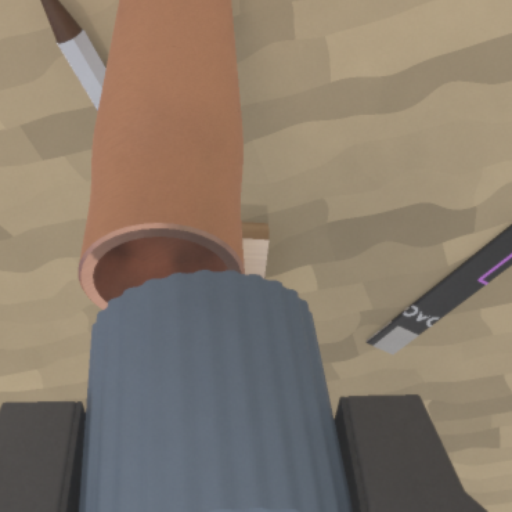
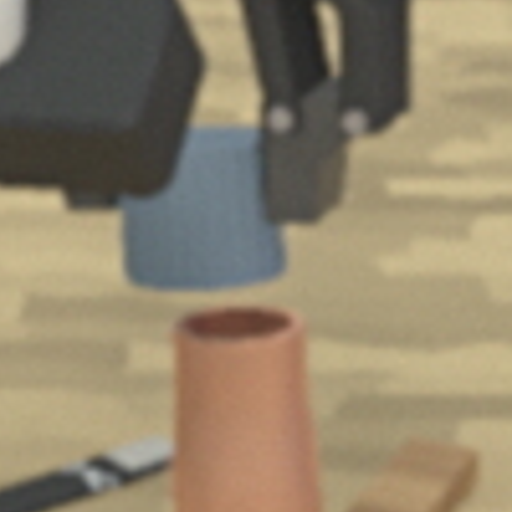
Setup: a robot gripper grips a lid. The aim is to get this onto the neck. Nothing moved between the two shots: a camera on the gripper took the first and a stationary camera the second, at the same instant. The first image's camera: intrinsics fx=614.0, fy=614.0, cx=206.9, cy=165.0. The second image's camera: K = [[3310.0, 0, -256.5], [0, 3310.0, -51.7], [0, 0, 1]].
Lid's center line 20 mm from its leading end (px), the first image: x=212, y=477
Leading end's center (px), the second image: x=205, y=275
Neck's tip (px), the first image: x=161, y=281
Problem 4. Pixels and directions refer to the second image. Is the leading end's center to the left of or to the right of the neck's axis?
Left
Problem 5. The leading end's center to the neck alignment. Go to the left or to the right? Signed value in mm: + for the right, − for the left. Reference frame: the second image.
6
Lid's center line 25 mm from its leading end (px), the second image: x=196, y=152
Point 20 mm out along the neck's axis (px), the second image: x=234, y=226
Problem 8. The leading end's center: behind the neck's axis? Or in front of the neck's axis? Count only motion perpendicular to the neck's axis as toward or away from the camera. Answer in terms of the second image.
Behind
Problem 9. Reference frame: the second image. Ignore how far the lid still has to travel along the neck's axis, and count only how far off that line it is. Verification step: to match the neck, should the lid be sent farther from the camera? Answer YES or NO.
NO
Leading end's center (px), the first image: x=203, y=332
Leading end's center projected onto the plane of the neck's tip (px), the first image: x=202, y=280
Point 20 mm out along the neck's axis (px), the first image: x=155, y=401
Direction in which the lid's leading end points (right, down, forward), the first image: [-0.07, -0.72, 0.69]
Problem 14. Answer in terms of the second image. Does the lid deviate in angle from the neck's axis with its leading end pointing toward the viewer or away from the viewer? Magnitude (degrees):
Toward, 4.4 deg
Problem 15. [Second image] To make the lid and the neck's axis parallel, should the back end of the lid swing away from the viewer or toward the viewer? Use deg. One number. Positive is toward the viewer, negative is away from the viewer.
4.4
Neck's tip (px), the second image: x=238, y=322
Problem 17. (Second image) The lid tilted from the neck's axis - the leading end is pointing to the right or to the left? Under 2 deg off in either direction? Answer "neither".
neither
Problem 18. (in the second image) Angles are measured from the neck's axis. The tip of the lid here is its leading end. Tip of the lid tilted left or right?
Right
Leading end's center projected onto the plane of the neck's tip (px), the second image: x=207, y=320
